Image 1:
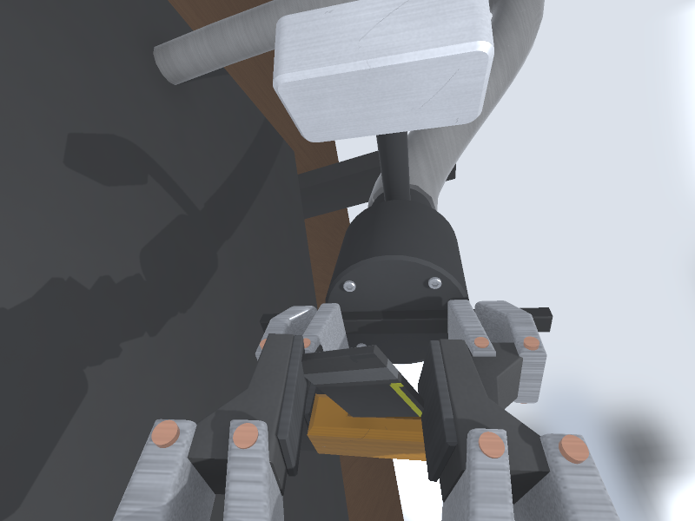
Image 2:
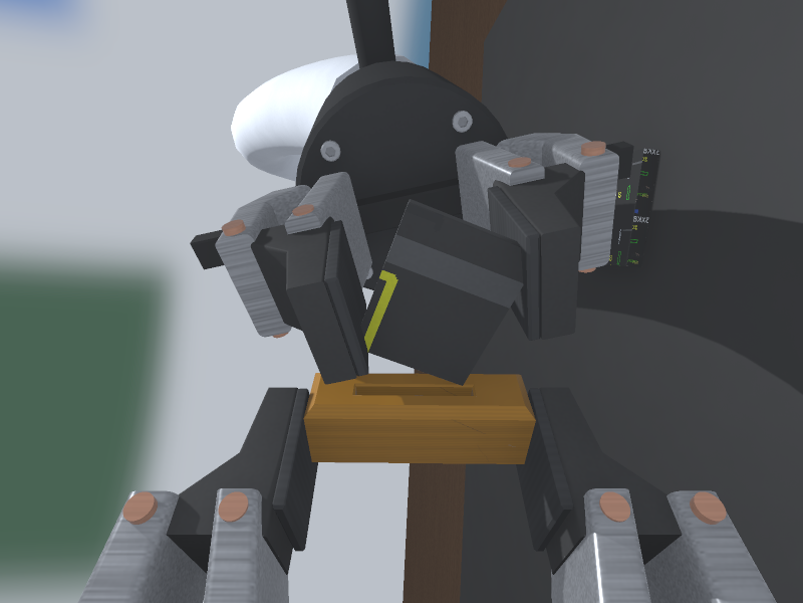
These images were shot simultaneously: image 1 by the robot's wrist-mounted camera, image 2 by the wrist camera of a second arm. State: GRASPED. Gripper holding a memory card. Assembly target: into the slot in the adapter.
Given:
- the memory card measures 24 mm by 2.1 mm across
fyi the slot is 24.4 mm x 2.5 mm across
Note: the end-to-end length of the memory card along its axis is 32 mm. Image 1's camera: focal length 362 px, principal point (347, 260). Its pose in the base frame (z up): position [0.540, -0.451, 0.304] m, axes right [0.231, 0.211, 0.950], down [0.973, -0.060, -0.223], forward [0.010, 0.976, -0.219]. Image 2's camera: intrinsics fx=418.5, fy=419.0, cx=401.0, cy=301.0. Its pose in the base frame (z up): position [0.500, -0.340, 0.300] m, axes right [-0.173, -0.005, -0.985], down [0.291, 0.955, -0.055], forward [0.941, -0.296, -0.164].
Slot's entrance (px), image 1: (388, 413)
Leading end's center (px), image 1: (390, 413)
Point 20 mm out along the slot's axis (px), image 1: (380, 377)
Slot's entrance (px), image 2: (414, 389)
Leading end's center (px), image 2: (408, 364)
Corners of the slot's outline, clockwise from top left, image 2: (356, 384), (472, 385), (473, 394), (354, 393)
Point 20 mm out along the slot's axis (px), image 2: (416, 310)
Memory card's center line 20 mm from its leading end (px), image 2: (447, 285)
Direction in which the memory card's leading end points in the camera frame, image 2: [-0.34, 0.79, 0.50]
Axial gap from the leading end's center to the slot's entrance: 4.9 mm
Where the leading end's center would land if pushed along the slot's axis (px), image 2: (408, 381)
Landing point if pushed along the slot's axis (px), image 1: (392, 421)
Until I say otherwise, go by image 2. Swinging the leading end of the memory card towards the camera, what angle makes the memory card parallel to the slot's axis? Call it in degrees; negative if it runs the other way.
-2
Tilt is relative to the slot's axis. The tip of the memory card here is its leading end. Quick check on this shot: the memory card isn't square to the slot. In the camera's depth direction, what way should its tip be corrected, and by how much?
Away from the camera, 2°
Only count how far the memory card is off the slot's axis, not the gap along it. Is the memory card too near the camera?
No
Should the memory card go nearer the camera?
Yes
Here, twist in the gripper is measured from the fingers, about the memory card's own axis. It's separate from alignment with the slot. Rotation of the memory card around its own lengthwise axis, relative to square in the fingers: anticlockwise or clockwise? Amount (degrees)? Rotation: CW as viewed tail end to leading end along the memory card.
Clockwise, 12 deg
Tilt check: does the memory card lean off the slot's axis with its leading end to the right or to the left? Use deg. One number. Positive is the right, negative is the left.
-20
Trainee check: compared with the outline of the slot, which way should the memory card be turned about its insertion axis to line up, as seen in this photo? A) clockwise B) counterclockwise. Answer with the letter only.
B
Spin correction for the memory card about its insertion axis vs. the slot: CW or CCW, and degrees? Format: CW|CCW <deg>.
CCW 6
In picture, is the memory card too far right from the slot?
No
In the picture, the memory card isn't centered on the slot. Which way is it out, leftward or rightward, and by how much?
Leftward, 1.3 mm
